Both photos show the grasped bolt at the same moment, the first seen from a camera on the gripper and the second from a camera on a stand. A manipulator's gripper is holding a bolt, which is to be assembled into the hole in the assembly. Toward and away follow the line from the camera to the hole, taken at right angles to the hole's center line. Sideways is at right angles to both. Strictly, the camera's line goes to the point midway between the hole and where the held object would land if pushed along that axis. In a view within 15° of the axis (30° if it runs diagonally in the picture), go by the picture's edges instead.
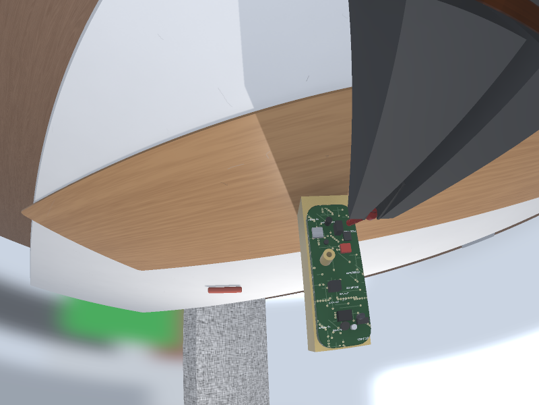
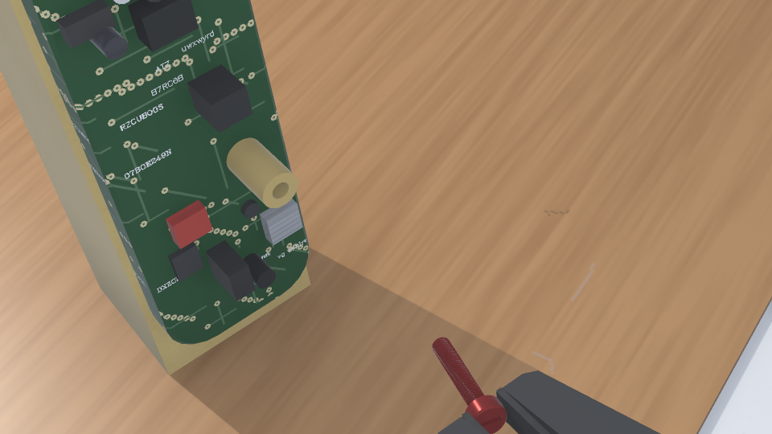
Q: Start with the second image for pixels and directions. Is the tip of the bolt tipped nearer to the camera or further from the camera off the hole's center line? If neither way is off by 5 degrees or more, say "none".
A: Further
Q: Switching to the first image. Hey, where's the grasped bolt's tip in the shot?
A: [348, 223]
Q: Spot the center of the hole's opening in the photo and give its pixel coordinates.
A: [329, 254]
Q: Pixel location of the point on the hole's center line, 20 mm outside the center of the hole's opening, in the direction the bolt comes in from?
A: [336, 242]
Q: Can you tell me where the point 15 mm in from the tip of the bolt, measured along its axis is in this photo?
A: [367, 214]
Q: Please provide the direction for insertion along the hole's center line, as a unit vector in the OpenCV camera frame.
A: [0.00, 0.49, 0.87]
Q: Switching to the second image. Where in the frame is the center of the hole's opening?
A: [280, 190]
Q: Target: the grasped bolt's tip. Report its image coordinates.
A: [440, 344]
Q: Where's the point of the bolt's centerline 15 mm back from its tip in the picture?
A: [479, 405]
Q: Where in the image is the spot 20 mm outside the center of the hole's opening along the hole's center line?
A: [345, 253]
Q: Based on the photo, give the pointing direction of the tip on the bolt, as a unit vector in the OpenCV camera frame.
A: [-0.34, -0.51, 0.79]
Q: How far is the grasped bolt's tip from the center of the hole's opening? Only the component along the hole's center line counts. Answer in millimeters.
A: 45.3 mm
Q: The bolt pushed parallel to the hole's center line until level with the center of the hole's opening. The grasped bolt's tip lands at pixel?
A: [280, 190]
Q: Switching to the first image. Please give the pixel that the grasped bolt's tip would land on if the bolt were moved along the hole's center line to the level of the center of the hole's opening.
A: [329, 254]
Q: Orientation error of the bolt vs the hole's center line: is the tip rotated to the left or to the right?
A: Left
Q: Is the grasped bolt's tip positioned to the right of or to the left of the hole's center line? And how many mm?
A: 0.0 mm
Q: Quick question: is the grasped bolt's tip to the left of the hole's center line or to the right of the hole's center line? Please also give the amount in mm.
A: 0.0 mm
